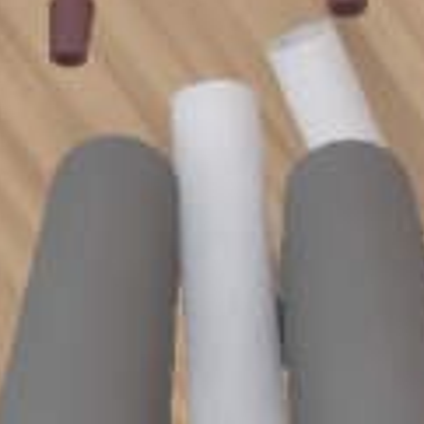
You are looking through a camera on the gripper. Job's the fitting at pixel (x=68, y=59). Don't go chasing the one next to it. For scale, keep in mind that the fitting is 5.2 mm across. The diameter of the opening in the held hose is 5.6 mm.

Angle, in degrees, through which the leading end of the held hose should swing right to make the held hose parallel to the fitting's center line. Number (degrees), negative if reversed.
5

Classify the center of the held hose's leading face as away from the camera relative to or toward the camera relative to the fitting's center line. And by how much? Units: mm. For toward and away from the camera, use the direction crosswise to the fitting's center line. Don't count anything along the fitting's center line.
0.3 mm away

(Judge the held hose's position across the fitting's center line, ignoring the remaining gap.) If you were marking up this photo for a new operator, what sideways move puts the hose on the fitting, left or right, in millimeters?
Left, 16.0 mm

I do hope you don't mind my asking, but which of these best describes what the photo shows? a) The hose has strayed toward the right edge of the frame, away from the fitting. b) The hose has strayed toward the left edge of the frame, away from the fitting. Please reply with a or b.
a

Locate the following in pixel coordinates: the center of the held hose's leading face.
[214, 98]

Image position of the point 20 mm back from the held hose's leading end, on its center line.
[228, 280]

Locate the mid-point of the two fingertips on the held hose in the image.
[230, 222]

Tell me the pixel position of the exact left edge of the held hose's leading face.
[170, 100]

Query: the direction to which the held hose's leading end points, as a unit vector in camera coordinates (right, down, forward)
[-0.08, -0.85, 0.53]

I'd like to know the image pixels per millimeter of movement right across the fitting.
9.3

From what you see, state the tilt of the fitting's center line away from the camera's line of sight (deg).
64

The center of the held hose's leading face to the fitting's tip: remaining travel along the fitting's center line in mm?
3.7 mm

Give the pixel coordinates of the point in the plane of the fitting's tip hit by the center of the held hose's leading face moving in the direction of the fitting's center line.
[215, 67]
